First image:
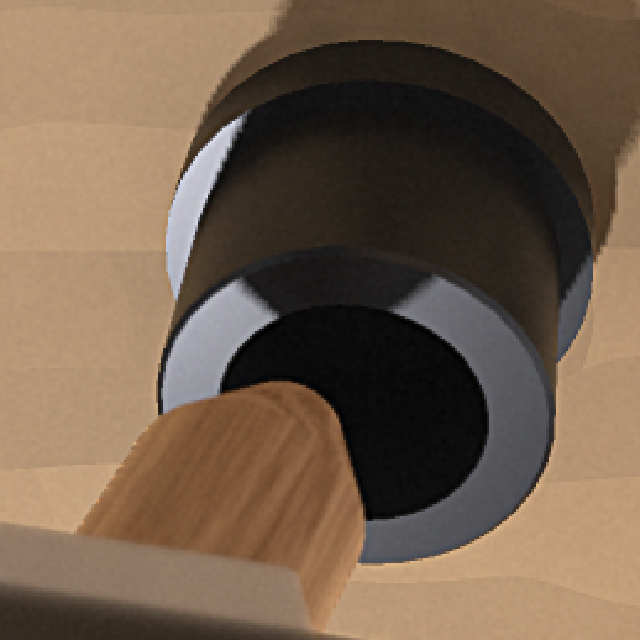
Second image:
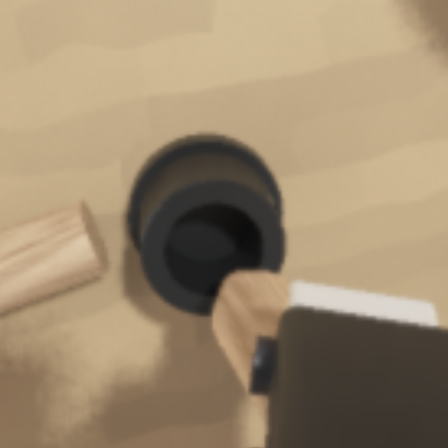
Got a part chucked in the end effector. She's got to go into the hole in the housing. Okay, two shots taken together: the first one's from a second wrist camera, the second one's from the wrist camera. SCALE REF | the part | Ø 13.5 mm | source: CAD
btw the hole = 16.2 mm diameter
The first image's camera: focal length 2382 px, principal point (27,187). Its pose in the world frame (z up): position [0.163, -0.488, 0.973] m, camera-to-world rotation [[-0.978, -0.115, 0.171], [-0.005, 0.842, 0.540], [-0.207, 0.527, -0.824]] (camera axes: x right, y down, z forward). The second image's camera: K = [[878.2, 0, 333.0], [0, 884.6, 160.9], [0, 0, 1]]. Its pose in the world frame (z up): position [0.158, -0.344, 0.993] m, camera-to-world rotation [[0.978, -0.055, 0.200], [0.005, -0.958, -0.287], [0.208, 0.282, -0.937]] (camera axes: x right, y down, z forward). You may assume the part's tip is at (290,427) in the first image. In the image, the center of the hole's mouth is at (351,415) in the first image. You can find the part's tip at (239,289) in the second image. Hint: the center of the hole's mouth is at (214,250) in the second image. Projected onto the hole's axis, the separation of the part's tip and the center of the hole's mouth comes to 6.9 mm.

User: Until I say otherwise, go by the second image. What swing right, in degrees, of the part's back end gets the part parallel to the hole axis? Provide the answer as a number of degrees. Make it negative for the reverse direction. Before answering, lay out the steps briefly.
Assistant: Tip at (239,289)
10 mm back along its center line: (259,319)
If it were straight, that would be at (246,317)
The difference has a component of 12.6 px right
At about 6.84 px/mm, that's 12.6 / 6.84 = 1.8 mm
Its back end leans asin(1.8 / 10) = 10° that way, so its tip points left
So: -10
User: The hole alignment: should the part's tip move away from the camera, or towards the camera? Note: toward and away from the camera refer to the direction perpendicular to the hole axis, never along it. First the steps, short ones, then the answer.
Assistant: The second image: tip at (239,289), hole at (214,250)
The first image: tip at (290,427), hole at (351,415)
Let g be the gap along the axis, d the offset away from the second image's camera, and s the offset to the right in the second image
s ≈ 2.4 mm
In the second image it looks 6.7 mm out along the axis: 0.38 g + 0.92 d - 0.02 s = 6.7
In the first image it looks 1.2 mm out along the axis: 0.61 g - 0.77 d + 0.18 s = 1.2
Solving: g = 6.9 mm, d = 4.5 mm
So: Towards
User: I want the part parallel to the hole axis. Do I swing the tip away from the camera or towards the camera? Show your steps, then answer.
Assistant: Tip at (239,289)
10 mm back along its center line: (259,319)
If it were straight, that would be at (246,317)
The difference has a component of 5.7 px away from the camera
At about 6.13 px/mm, that's 5.7 / 6.13 = 0.9 mm
Its back end leans asin(0.9 / 10) = 5° that way, so its tip points towards the camera
So: Away
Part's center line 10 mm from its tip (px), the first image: (232,525)
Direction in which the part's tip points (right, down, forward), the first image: [0.40, -0.44, 0.80]
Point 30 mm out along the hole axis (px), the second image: (233,337)
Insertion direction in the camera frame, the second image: [-0.21, -0.28, 0.94]
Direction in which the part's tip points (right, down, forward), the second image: [-0.40, -0.32, 0.86]
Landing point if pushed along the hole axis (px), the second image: (234,271)
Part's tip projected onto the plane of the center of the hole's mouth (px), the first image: (303,356)
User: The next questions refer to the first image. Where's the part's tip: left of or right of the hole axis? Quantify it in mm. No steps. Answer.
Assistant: 3.4 mm left
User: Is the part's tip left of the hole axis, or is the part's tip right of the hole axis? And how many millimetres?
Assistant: 3.4 mm left
